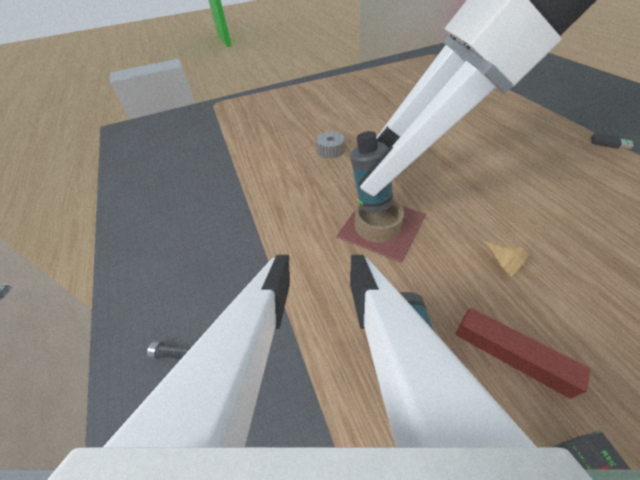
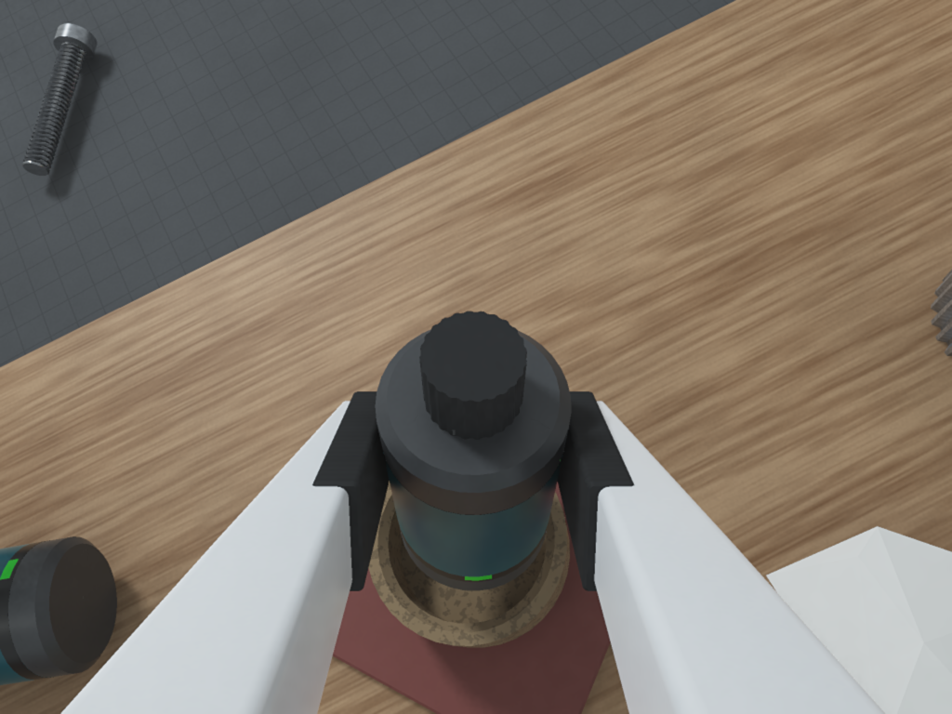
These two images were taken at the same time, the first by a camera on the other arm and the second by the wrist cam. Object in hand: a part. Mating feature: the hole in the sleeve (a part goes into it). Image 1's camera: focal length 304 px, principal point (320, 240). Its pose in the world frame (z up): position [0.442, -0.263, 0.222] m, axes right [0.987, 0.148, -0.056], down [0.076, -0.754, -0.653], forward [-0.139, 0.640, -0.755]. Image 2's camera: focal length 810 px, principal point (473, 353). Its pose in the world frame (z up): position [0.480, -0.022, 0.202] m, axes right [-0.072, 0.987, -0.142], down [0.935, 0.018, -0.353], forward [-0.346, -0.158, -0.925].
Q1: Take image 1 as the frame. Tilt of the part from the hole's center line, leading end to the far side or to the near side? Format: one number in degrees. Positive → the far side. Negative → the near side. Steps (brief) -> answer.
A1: If it were straight, the part would be seen about 48° from end-on
It's seen about 55° from end-on
Its tail end leans 55 - 48 = 7° to the far side, so its leading end points to the near side
Answer: -7
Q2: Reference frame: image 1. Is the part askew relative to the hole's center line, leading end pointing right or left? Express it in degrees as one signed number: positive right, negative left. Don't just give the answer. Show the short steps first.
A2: Leading end at (376, 204)
50 mm back along its center line: (369, 155)
If it were straight, that would be at (381, 158)
The difference has a component of 13.3 px left
At about 1.24 px/mm, that's 13.3 / 1.24 = 10.7 mm
Its tail end leans asin(10.7 / 50) = 12° that way, so its leading end points right
Answer: 12
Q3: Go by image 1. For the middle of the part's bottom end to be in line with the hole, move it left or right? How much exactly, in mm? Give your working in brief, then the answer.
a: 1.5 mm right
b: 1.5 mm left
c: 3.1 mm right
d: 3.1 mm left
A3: Leading end at (376, 204), hole at (379, 211)
Gap along the axis ≈ 6.2 mm
Pushed straight in, it lands at (376, 209)
Its miss has a component of 3.3 px left
Scale that way ≈ 1.08 px/mm
Offset = 3.3 / 1.08 = 3.1 mm
Answer: c
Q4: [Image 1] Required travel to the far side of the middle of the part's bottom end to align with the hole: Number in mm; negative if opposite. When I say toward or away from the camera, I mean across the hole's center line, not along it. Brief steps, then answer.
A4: Leading end at (376, 204), hole at (379, 211)
Gap along the axis ≈ 6.2 mm
Pushed straight in, it lands at (376, 209)
Its miss has a component of 1.7 px to the far side
Scale that way ≈ 0.73 px/mm
Offset = 1.7 / 0.73 = 2.3 mm
Answer: -2.3
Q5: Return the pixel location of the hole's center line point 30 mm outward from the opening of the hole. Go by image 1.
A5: (382, 186)
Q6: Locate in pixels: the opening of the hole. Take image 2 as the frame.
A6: (465, 538)
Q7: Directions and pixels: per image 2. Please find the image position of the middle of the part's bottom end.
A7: (473, 520)
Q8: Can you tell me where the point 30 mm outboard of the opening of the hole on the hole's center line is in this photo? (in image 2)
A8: (440, 515)
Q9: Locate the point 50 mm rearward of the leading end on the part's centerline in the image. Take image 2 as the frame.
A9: (473, 410)
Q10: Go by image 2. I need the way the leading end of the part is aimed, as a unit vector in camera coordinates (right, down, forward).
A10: [0.00, 0.54, 0.84]
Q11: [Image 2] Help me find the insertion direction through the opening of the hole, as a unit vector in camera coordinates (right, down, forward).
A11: [0.14, 0.35, 0.92]
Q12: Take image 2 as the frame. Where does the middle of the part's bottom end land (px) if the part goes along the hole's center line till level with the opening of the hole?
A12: (477, 525)
